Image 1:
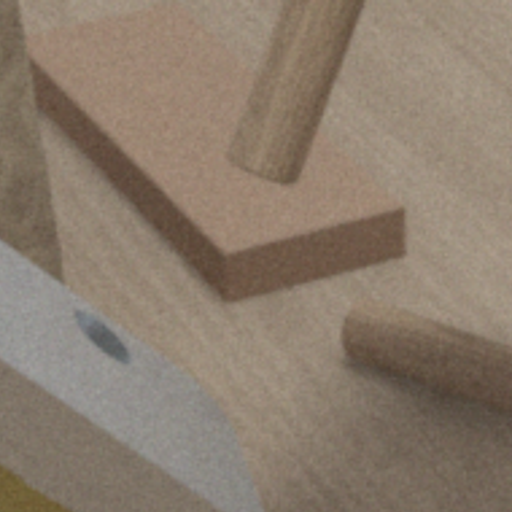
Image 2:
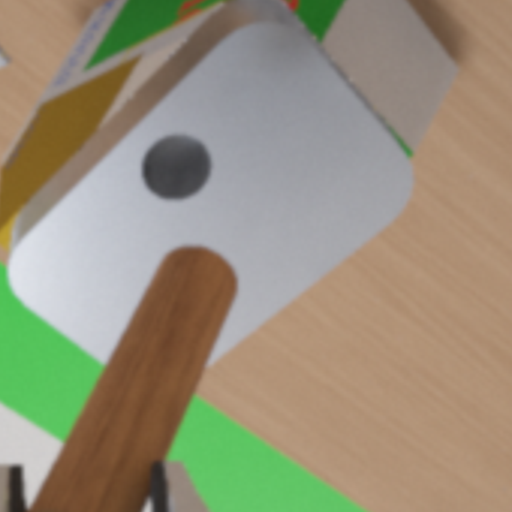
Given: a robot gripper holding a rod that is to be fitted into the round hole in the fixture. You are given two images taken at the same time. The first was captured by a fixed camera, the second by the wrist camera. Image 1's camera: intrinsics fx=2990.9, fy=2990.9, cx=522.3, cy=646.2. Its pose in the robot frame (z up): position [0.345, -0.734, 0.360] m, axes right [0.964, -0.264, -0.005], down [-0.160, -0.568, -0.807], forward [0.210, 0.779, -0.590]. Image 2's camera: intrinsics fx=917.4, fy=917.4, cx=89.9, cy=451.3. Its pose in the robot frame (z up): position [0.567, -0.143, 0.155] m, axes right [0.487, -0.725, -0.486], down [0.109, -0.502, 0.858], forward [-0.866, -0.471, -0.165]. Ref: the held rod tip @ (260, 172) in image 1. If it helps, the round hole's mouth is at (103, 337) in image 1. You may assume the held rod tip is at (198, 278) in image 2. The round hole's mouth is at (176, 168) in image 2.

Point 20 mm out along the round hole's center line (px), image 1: (170, 265)
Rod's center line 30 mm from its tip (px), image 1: (315, 25)
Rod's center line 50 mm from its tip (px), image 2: (99, 483)
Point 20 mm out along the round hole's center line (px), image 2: (185, 213)
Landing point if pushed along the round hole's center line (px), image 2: (176, 163)
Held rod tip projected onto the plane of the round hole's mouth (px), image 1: (105, 337)
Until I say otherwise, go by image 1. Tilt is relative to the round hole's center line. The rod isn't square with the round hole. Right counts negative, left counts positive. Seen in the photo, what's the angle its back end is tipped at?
22°
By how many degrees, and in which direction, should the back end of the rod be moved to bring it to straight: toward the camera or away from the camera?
2°, toward the camera
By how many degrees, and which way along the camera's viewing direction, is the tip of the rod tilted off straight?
2° toward the camera
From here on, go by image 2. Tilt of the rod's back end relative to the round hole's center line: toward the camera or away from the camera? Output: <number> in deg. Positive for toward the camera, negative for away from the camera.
-1
